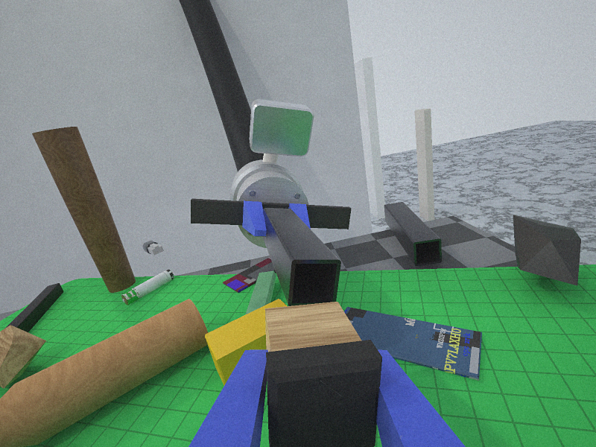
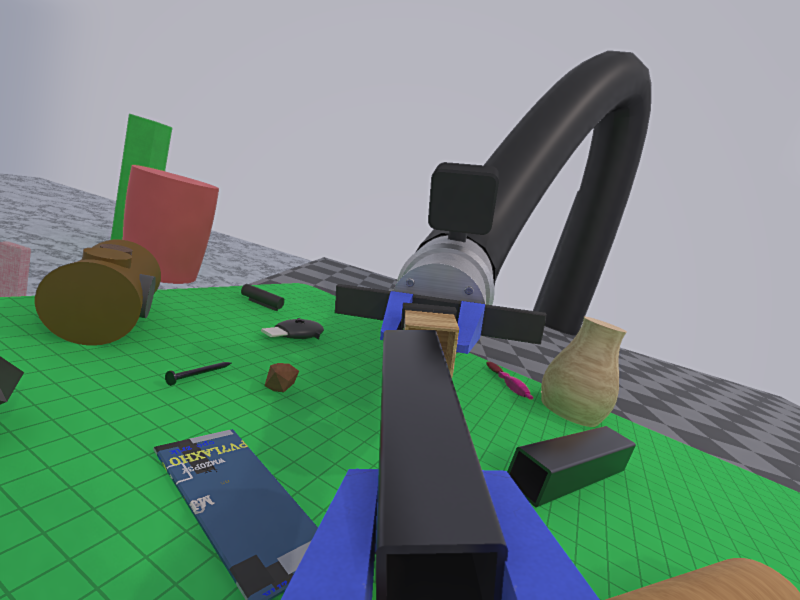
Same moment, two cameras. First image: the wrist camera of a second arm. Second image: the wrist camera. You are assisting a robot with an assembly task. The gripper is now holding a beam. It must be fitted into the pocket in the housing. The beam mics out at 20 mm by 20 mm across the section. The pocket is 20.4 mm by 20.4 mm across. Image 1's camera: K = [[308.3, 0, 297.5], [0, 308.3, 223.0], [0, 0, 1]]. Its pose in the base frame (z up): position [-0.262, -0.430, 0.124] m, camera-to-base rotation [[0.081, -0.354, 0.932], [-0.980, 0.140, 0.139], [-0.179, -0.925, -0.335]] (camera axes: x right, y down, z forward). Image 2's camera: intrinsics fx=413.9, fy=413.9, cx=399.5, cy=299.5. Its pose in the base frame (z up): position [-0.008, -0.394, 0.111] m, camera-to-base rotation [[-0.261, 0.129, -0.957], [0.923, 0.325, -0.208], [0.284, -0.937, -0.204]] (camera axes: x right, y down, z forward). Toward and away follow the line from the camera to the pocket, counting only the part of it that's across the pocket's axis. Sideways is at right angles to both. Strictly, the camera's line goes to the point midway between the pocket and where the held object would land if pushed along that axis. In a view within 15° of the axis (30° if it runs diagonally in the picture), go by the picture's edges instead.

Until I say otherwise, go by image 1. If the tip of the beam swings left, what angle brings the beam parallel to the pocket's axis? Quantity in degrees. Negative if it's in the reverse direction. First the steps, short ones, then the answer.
Tip at (314, 283)
50 mm back along its center line: (289, 243)
If it were straight, that would be at (293, 243)
The difference has a component of 3.3 px left
At about 1.83 px/mm, that's 3.3 / 1.83 = 1.8 mm
Its tail end leans asin(1.8 / 50) = 2° that way, so its tip points right
=> 2
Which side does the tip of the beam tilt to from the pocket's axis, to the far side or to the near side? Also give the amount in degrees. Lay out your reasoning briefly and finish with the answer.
Tip at (314, 283)
50 mm back along its center line: (289, 243)
If it were straight, that would be at (293, 243)
The difference has a component of 1.2 px to the near side
At about 1.71 px/mm, that's 1.2 / 1.71 = 0.7 mm
Its tail end leans asin(0.7 / 50) = 1° that way, so its tip points to the far side
=> Far side, 1 deg
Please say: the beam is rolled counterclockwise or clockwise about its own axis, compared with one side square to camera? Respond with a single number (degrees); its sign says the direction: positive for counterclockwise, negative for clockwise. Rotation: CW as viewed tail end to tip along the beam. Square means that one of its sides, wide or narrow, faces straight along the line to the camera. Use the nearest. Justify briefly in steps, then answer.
Across its tip, its midline runs from (289, 283) to (338, 283)
Square to the camera, that would run from (293, 297) to (336, 269)
So it's rolled about 35° counterclockwise
=> 35
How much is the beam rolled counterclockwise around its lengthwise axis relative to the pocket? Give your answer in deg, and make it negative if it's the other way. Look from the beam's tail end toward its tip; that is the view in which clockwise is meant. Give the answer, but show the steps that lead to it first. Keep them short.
Across its tip, its midline runs from (289, 283) to (338, 283)
Matched to the pocket, that would run from (289, 286) to (338, 281)
So it's rolled about 5° counterclockwise
=> 5
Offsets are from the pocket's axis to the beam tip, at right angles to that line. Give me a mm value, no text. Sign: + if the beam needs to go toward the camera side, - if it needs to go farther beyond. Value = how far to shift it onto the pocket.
-3.2
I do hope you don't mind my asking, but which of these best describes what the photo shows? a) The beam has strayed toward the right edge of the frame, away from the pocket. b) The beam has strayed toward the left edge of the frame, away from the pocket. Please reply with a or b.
a
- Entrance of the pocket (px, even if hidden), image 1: (301, 336)
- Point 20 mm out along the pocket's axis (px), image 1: (291, 305)
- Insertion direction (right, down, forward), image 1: [0.18, 0.25, -0.95]
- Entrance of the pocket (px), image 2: (429, 351)
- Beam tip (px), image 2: (409, 354)
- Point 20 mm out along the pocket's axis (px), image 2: (432, 371)
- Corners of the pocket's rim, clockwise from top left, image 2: (408, 327), (455, 332), (449, 375), (404, 370)
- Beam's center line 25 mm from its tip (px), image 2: (413, 385)
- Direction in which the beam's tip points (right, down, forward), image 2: [-0.03, -0.26, 0.96]
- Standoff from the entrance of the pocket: 22.6 mm
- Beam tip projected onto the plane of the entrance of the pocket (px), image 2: (409, 334)
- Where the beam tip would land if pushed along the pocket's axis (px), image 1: (330, 314)
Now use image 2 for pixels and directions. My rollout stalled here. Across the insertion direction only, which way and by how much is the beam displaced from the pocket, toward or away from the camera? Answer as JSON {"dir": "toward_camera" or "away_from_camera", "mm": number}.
{"dir": "toward_camera", "mm": 8.8}
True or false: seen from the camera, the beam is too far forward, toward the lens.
True
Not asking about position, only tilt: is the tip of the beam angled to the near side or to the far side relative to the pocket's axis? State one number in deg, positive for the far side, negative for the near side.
0
